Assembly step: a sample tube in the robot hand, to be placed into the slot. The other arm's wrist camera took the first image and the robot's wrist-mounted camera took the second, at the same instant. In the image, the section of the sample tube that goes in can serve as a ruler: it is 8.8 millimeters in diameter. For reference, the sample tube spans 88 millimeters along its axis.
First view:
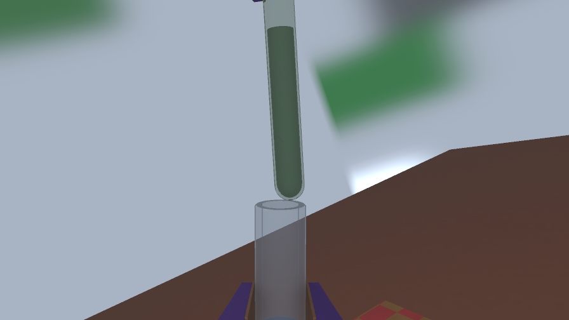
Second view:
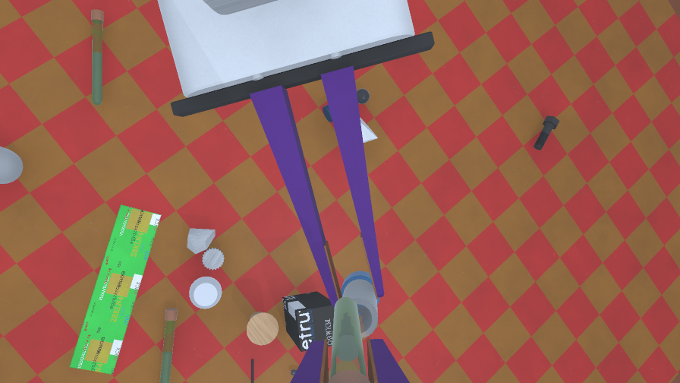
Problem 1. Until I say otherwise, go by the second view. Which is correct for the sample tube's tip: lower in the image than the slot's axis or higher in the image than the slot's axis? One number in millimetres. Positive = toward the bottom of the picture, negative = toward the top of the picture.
-5.6

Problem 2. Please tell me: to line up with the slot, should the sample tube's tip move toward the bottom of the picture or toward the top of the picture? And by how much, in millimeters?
down, 5.6 mm

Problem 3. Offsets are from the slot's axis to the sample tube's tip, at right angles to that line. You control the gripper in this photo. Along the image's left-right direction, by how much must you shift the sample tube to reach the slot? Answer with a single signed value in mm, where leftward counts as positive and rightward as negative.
-4.4 mm

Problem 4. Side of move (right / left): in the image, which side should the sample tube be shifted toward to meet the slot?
Right

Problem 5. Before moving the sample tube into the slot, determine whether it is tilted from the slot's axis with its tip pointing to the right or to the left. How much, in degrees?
left, 3.6 degrees

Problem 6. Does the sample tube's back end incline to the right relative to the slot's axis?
yes

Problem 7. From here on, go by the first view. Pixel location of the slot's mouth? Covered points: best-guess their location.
(280, 204)

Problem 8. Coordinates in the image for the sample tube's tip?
(290, 199)

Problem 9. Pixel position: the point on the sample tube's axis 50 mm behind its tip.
(280, 25)

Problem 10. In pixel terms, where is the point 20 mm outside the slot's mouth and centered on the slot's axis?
(280, 139)

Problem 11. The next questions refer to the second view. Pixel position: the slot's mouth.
(357, 318)

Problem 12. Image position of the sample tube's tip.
(345, 305)

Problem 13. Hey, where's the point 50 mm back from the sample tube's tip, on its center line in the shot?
(347, 349)

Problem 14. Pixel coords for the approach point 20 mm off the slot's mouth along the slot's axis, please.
(355, 334)

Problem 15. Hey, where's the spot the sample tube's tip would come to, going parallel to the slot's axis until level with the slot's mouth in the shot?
(346, 304)

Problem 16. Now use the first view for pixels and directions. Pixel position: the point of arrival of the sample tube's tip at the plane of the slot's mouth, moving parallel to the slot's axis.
(290, 209)
